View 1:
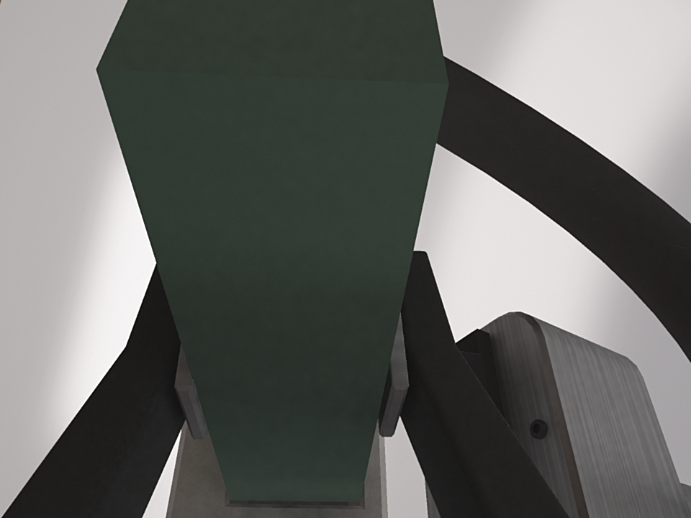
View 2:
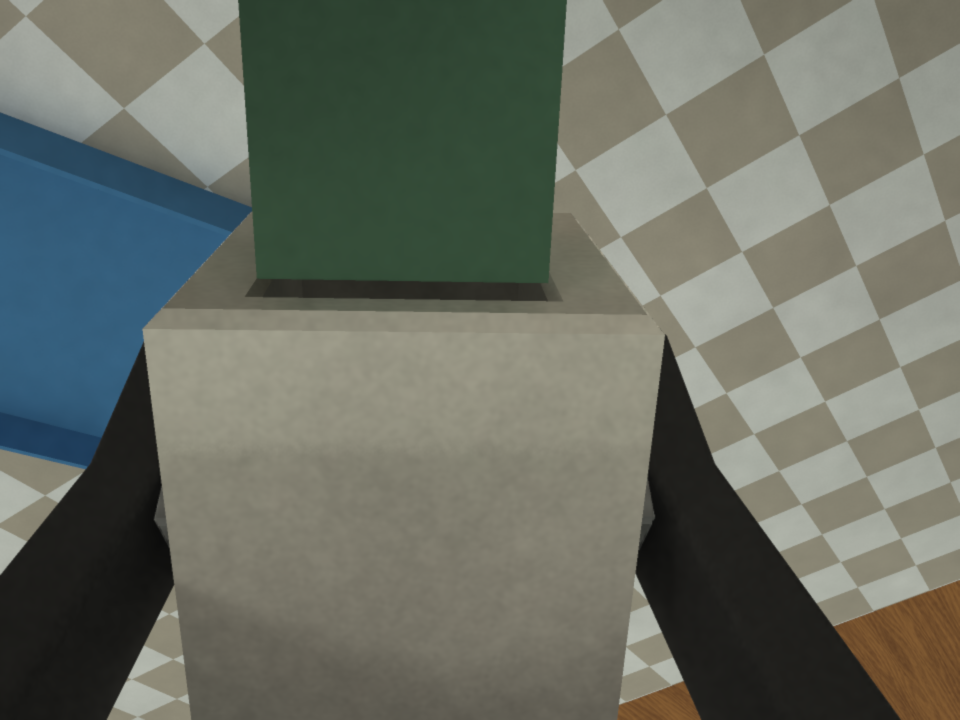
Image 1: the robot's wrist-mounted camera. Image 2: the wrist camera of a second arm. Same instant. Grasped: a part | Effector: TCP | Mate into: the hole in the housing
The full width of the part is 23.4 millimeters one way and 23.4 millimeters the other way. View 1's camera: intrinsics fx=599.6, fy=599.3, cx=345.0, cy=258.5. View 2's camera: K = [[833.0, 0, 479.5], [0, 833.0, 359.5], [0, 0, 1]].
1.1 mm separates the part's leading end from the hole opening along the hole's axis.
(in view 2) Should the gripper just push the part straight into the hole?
Yes. It's lined up and straight, so push it straight in.
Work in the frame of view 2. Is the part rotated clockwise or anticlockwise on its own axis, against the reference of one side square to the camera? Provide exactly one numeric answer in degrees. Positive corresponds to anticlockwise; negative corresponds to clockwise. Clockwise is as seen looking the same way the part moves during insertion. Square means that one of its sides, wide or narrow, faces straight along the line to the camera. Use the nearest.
-1
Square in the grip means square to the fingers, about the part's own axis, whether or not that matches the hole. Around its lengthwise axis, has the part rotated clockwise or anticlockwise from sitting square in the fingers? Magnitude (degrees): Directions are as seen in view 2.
clockwise, 2 deg
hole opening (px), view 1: [298, 440]
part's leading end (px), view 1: [298, 438]
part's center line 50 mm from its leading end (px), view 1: [293, 282]
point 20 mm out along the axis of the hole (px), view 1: [297, 392]
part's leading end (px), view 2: [407, 246]
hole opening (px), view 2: [409, 257]
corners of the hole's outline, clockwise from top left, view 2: [299, 226], [521, 231], [551, 298], [257, 293]
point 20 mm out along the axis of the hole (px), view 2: [409, 29]
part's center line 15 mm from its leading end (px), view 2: [407, 77]
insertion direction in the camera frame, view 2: [-0.03, 0.93, 0.37]
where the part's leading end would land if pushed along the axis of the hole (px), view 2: [407, 257]
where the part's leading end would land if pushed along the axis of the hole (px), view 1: [298, 440]
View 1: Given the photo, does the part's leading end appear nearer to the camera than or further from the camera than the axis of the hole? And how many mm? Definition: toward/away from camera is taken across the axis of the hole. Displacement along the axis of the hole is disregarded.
nearer, 0.2 mm
